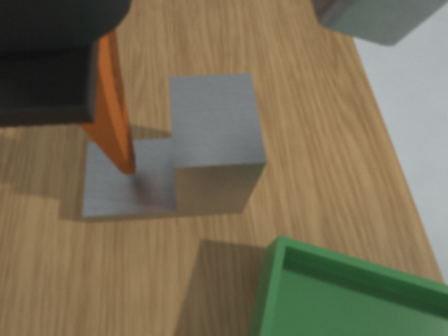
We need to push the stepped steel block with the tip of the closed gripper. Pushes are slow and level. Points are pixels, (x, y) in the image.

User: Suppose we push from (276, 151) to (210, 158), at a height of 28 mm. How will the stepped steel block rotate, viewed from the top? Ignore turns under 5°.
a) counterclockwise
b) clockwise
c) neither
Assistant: c
